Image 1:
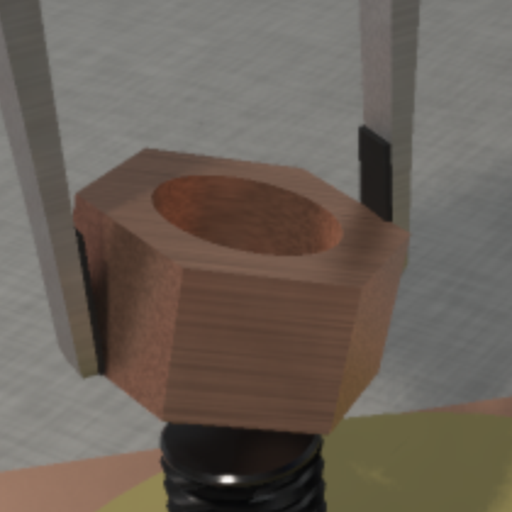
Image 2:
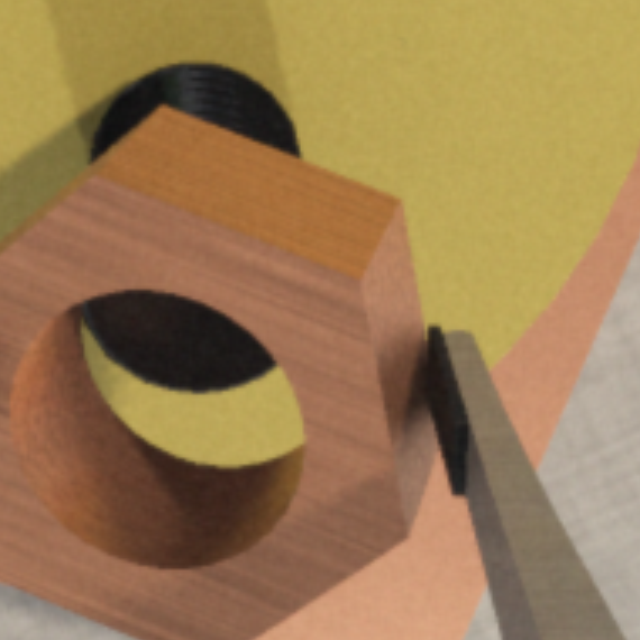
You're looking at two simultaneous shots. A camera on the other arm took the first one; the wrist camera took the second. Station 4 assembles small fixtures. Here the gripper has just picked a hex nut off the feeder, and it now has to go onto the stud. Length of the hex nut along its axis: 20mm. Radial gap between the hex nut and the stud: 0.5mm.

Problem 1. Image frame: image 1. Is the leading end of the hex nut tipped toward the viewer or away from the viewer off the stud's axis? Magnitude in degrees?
toward, 5 degrees
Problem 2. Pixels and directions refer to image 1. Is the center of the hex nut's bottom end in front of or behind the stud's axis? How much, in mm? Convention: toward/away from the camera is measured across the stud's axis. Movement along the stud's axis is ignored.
0 mm
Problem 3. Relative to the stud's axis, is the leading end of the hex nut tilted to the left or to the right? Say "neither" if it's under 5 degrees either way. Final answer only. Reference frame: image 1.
left
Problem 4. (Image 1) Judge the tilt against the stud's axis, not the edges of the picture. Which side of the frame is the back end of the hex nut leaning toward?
Right
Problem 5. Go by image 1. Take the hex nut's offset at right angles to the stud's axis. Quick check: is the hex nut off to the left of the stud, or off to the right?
It's off to the left.
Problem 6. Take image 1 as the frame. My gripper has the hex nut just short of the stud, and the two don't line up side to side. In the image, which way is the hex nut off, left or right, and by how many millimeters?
Left, 1 mm
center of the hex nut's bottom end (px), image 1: (224, 359)
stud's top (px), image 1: (239, 431)
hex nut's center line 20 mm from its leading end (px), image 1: (247, 217)
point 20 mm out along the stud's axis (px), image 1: (227, 303)
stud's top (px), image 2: (199, 287)
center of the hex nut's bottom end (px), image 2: (213, 340)
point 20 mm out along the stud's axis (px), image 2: (203, 375)
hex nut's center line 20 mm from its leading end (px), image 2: (155, 431)
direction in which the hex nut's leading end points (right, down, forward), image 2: [0.27, -0.38, 0.88]
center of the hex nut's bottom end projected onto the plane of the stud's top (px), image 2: (211, 290)
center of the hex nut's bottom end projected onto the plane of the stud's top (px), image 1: (231, 432)
